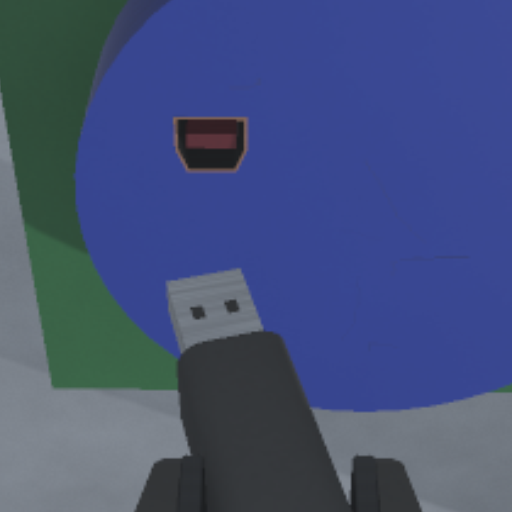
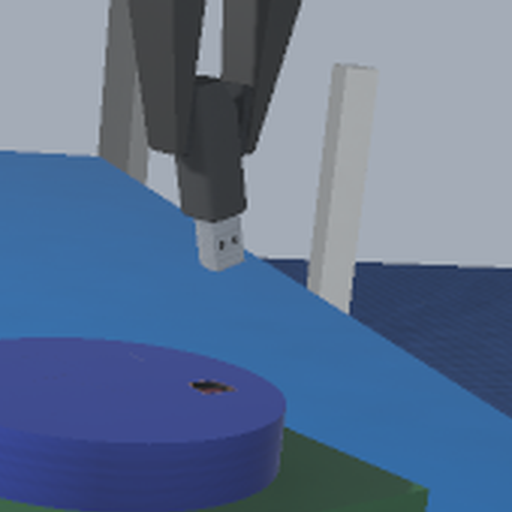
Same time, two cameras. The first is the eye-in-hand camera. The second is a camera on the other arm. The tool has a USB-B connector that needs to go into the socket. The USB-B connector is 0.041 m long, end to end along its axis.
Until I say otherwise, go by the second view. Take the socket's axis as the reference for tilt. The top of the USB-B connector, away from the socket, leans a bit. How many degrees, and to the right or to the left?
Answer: 11° to the left
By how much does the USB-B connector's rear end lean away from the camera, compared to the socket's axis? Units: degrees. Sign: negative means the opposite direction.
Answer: -11
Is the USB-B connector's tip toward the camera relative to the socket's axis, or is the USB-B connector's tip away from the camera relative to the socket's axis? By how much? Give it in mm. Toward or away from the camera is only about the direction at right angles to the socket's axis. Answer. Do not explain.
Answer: Toward, 0.2 mm
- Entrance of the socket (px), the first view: (211, 144)
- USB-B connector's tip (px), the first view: (204, 298)
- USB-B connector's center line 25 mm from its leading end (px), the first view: (264, 480)
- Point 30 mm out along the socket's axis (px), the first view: (197, 308)
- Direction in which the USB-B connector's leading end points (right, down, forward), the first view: [-0.27, -0.62, 0.74]
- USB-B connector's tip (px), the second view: (220, 263)
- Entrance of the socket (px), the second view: (210, 387)
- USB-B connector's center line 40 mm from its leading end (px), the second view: (199, 84)
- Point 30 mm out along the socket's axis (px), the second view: (223, 255)
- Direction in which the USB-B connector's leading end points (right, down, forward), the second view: [0.10, 0.89, 0.44]
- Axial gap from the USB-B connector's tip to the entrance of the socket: 28.2 mm
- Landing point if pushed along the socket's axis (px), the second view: (207, 387)
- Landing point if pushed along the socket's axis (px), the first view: (215, 146)
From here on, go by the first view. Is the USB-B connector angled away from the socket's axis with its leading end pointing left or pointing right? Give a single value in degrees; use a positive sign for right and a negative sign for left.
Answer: -16
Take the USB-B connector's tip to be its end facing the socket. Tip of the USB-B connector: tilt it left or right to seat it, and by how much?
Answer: Right by 16°
